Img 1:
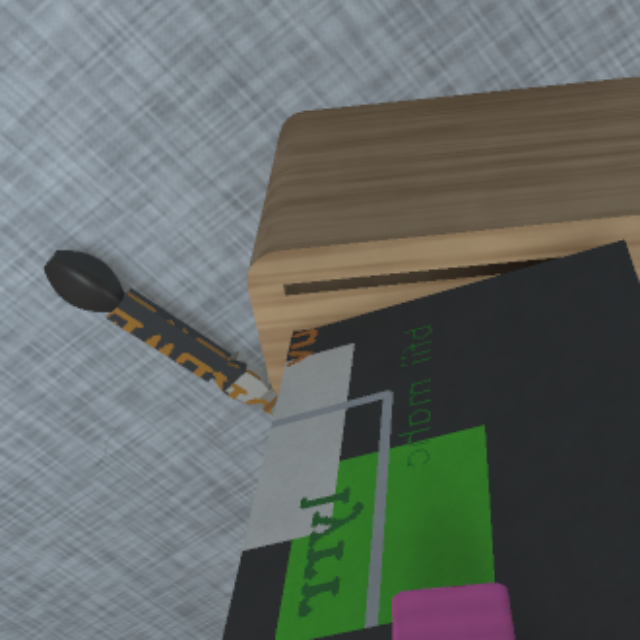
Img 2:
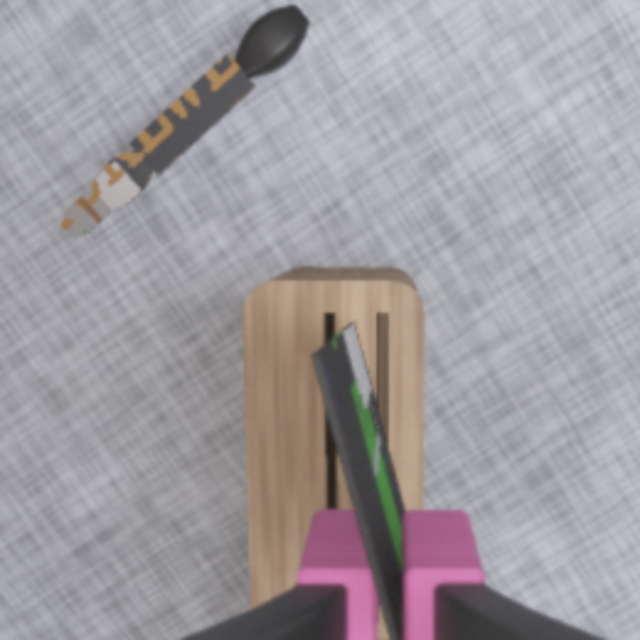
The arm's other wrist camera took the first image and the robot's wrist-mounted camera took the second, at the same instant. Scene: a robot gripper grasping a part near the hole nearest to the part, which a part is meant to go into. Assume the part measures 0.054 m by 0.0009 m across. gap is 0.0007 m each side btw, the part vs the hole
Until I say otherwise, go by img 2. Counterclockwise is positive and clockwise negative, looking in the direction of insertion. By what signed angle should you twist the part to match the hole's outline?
-15°
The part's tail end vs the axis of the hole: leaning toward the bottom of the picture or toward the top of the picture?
up
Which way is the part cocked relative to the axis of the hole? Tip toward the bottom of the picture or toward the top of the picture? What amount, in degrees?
4° down
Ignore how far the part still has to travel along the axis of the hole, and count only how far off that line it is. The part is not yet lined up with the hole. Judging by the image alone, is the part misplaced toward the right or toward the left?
Toward the right
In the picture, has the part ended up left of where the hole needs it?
No
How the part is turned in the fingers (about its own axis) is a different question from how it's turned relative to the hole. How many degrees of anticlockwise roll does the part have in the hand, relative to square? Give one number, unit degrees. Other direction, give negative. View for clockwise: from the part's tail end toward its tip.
15
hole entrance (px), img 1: x=453, y=273
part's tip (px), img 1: x=452, y=290
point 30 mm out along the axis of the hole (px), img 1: x=469, y=398
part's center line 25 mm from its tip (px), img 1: x=455, y=401
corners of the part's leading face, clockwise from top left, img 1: x=300, y=331, x=615, y=241, x=616, y=246, x=302, y=335
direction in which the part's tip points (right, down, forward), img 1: [0.03, -0.52, 0.85]
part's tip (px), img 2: x=392, y=469
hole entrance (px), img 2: x=383, y=462
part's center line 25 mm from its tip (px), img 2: x=391, y=497
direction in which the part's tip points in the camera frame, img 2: [-0.02, -0.14, 0.99]
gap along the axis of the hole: 7.1 mm
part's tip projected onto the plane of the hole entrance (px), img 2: x=392, y=459
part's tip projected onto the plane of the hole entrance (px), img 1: x=449, y=265
